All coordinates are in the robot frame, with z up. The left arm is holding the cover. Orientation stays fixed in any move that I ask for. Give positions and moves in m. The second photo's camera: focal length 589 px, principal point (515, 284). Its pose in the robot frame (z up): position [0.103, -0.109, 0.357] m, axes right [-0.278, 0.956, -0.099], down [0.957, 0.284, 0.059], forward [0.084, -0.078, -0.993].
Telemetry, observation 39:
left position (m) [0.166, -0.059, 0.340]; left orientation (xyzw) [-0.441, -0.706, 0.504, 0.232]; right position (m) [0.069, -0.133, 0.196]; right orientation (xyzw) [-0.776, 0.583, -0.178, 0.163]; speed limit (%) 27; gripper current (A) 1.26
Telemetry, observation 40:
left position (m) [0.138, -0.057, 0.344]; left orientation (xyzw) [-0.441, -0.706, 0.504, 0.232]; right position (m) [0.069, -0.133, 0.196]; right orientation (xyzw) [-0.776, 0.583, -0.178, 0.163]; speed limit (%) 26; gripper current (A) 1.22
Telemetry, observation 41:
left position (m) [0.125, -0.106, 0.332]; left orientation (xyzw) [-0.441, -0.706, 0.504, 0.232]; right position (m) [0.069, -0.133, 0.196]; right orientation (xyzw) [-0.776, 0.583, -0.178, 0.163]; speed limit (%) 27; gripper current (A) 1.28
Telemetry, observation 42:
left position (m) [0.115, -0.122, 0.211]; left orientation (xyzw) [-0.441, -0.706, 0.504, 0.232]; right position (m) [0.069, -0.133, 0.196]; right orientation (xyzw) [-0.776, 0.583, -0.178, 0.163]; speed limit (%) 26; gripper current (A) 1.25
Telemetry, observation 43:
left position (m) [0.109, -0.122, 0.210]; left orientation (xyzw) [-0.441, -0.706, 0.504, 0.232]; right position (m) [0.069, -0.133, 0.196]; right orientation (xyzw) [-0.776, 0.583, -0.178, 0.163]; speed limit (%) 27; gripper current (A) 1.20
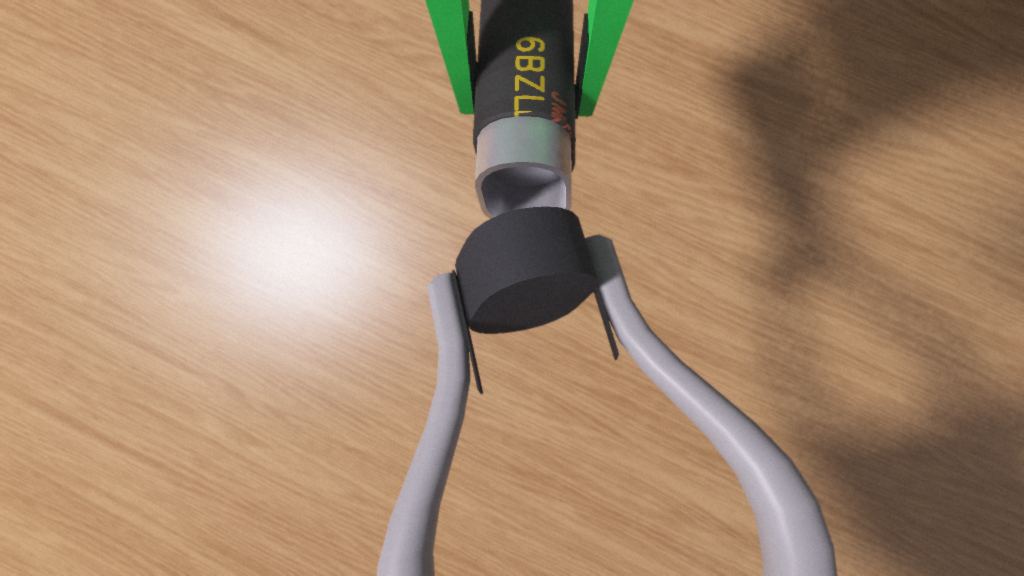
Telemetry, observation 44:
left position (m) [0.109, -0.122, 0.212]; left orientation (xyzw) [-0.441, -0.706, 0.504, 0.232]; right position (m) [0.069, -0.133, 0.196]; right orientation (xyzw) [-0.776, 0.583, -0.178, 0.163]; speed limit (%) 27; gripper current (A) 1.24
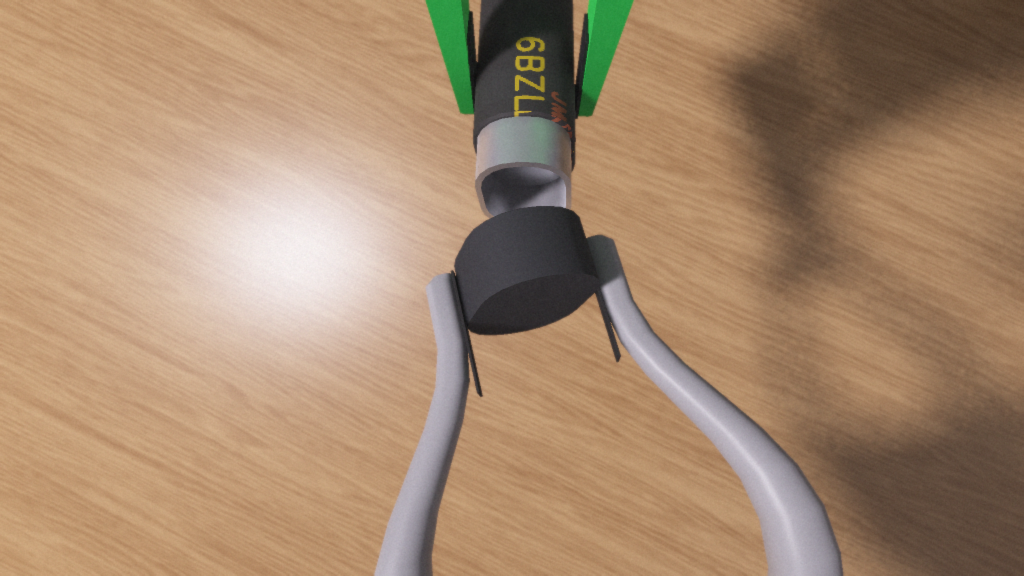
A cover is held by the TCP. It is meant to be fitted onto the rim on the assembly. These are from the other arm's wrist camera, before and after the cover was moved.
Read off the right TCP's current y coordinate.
-0.133
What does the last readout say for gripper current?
1.24 A
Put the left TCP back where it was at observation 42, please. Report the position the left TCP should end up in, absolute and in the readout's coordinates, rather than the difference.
[0.115, -0.122, 0.211]
